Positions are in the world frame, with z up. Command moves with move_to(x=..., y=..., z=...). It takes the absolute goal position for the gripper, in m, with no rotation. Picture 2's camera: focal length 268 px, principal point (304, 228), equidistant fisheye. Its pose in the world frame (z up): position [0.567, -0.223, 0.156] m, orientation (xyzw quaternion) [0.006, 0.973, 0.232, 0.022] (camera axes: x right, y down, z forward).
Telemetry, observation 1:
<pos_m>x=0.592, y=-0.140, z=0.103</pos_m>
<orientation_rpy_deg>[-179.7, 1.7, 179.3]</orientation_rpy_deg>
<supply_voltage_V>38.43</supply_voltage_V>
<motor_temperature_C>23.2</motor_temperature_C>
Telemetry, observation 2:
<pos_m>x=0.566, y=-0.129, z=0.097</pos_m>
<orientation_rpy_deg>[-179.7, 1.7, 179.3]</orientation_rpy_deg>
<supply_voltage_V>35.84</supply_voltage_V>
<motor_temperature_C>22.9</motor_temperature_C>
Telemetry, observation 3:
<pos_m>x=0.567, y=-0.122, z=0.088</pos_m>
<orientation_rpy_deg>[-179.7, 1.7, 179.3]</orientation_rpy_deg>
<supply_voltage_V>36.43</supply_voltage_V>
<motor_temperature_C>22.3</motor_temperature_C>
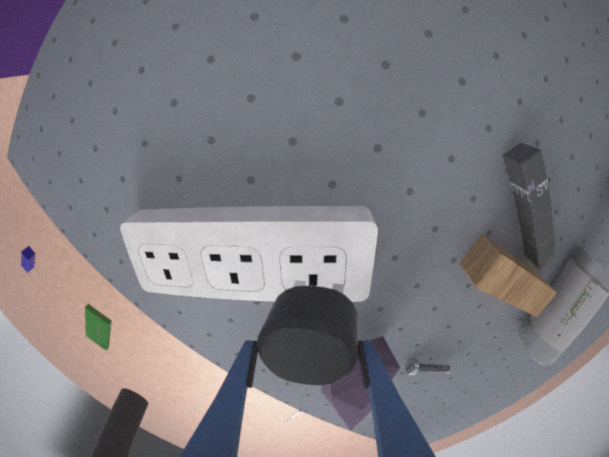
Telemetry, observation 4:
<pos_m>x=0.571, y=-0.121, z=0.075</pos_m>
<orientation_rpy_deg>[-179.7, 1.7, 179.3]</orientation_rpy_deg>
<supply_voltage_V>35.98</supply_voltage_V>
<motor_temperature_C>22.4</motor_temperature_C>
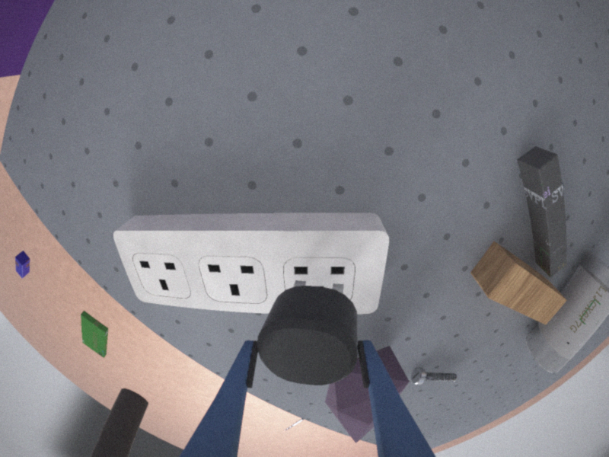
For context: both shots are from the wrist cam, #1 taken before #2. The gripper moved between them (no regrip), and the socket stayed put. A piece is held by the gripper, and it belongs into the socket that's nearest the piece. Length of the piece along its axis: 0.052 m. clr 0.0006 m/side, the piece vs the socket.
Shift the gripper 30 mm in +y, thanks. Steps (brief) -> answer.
Now at x=0.571, y=-0.121, z=0.075
Move by x=0.000, y=0.030, z=0.000
x: 0.571 + 0.000 = 0.571
y: -0.121 + 0.030 = -0.091
z: 0.075 + 0.000 = 0.075
So: move_to(x=0.571, y=-0.091, z=0.075)

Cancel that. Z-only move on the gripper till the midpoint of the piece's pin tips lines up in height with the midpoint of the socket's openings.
move_to(x=0.571, y=-0.121, z=0.066)

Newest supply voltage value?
35.98 V

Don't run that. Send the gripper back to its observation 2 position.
move_to(x=0.566, y=-0.129, z=0.097)
